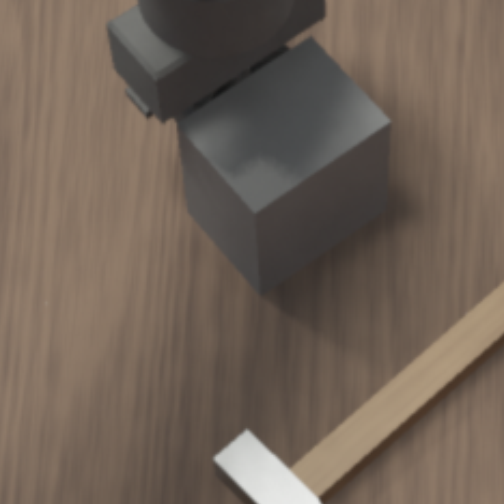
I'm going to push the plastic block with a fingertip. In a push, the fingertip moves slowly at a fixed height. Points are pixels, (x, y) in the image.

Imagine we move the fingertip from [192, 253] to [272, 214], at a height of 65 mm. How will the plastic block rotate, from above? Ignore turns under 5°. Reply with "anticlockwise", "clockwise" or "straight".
anticlockwise
